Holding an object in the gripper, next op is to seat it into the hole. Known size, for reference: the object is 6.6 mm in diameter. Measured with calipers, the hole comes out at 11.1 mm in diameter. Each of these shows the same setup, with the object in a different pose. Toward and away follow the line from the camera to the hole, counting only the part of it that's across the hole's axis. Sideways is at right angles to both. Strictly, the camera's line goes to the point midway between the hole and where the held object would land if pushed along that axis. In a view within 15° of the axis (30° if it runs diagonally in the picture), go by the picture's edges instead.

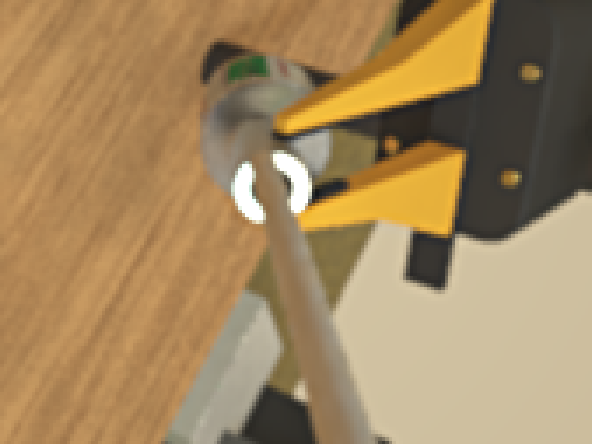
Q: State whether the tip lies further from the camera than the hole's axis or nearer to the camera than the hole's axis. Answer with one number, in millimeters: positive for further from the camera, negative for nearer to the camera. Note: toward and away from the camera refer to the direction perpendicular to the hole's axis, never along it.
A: -9
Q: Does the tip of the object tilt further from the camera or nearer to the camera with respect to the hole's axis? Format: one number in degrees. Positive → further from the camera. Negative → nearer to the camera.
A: 1
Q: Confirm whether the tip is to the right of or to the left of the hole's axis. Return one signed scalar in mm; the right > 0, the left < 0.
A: -1
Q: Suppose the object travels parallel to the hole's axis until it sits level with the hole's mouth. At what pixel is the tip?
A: x=261, y=152
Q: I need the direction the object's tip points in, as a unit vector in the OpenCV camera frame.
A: [0.01, -0.21, 0.98]
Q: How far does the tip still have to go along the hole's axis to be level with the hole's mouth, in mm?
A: Hard to tell from this far: about 0 to 27 mm. A closer look would settle it.

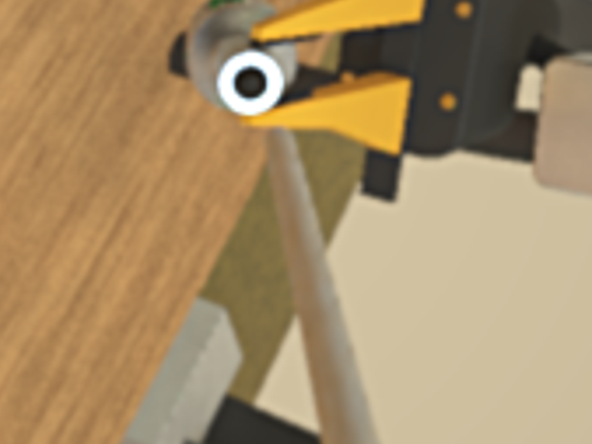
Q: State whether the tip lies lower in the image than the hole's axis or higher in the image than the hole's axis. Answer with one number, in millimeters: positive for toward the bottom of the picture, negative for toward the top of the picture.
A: -2
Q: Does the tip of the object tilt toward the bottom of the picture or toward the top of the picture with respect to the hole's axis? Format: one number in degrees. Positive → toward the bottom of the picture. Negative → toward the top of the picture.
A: -3
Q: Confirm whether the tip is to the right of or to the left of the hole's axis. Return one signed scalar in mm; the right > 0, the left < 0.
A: 1
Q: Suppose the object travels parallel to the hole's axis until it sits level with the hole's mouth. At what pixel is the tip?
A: x=254, y=77
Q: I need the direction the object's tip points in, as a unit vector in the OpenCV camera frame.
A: [0.04, -0.26, 0.96]
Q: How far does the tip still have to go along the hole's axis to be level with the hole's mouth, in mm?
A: Hard to tell when looking along the axis: about 57 to 90 mm. A look from the side would settle it.

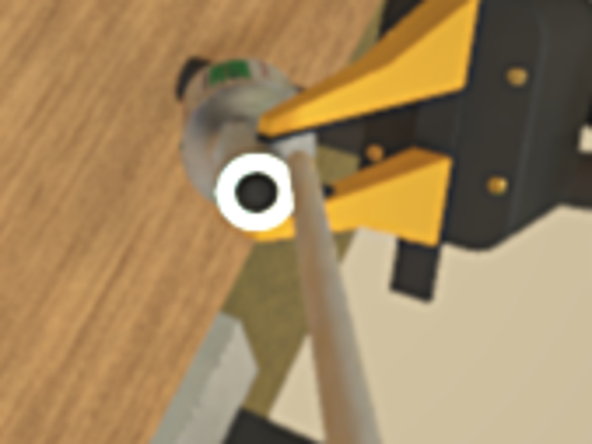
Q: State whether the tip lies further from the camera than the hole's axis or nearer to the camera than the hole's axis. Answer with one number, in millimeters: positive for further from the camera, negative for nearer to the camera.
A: -4
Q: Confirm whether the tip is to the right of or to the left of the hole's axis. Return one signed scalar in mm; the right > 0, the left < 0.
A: 11
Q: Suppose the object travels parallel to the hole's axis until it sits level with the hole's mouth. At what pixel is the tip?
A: x=299, y=164
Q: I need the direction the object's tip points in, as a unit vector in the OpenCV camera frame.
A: [0.07, -0.22, 0.97]
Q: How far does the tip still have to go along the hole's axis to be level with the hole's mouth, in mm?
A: Hard to tell from this far: about 0 to 16 mm. A closer look would settle it.

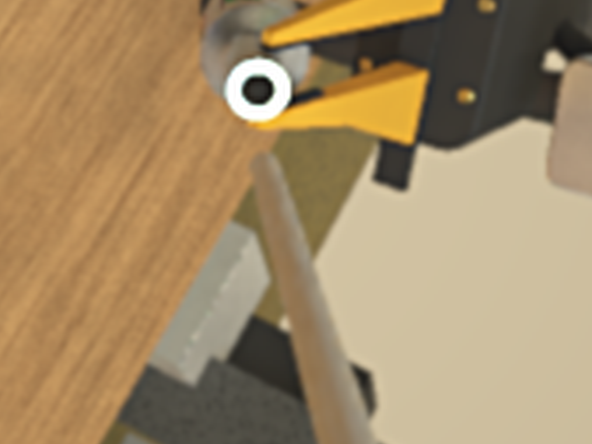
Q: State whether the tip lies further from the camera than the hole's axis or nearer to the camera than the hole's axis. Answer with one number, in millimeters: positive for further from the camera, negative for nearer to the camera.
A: -3
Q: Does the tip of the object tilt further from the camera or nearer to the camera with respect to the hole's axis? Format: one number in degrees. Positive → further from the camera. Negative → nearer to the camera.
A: 4
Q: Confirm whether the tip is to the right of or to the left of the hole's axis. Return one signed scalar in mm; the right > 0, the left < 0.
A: -1
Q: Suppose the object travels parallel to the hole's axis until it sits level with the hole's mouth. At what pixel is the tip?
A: x=254, y=79
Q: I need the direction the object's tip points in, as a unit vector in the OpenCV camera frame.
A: [0.01, -0.21, 0.98]
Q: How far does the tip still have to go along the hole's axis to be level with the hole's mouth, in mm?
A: Hard to tell from this far: about 57 to 89 mm. A closer look would settle it.

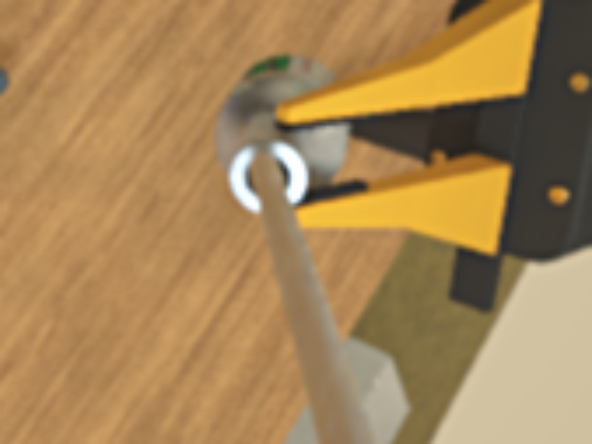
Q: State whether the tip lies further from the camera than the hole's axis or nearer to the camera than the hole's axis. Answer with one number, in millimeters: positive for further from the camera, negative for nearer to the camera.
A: -4
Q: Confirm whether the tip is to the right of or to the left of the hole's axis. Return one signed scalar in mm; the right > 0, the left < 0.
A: -2
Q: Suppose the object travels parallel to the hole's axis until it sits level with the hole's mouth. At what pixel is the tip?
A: x=265, y=160
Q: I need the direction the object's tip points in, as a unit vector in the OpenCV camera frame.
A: [0.01, -0.21, 0.98]
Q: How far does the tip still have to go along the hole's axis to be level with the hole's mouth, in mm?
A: Hard to tell from this far: about 0 to 21 mm. A closer look would settle it.

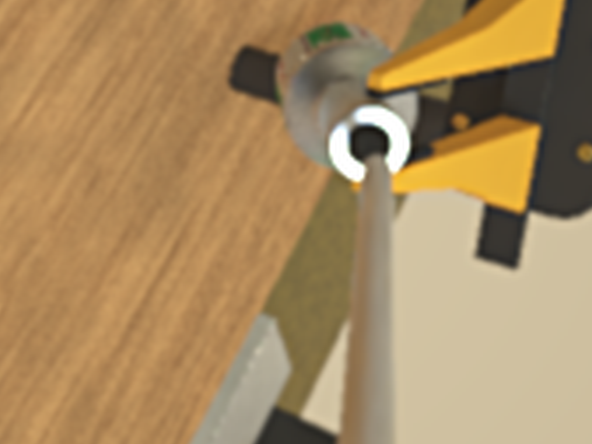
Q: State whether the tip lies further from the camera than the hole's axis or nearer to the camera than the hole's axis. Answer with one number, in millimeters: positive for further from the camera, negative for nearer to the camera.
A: 3
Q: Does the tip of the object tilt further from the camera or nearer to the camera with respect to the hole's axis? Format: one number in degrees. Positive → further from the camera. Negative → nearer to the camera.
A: 4
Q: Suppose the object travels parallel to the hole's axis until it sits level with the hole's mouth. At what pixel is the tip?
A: x=370, y=157
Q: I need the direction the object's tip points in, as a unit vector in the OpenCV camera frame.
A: [0.20, -0.21, 0.96]
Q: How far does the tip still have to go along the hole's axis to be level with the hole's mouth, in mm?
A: Hard to tell from this far: about 0 to 26 mm. A closer look would settle it.

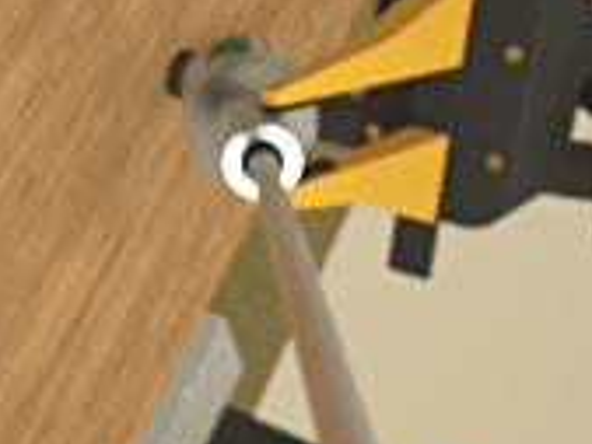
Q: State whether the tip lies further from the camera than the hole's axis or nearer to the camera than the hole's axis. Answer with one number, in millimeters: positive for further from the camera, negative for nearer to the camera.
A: 0
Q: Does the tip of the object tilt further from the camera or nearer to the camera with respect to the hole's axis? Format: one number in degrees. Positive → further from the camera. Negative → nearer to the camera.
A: 0
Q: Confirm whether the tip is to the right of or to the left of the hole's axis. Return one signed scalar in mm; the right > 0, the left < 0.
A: 0
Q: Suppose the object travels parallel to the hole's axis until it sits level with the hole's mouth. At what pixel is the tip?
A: x=262, y=162
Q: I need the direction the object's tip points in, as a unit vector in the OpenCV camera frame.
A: [0.01, -0.21, 0.98]
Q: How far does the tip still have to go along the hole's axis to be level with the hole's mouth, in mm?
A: Hard to tell from this far: about 0 to 19 mm. A closer look would settle it.

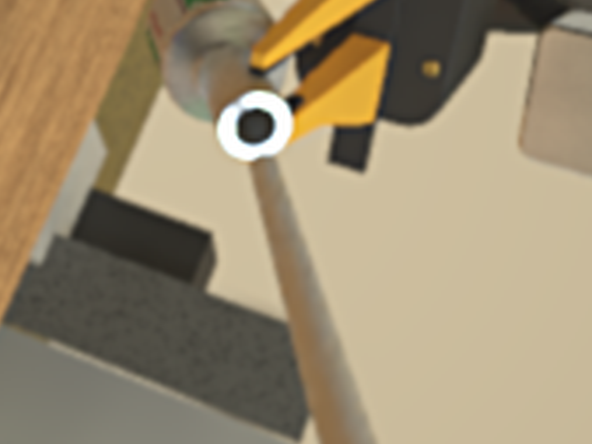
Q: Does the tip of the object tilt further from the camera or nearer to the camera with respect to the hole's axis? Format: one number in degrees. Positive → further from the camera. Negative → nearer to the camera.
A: 14
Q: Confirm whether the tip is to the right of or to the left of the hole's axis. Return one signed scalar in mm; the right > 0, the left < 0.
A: -2
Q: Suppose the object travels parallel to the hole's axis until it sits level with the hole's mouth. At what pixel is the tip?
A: x=246, y=129
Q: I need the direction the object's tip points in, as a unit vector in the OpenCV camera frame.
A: [0.01, -0.21, 0.98]
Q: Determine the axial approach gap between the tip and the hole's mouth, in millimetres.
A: 19
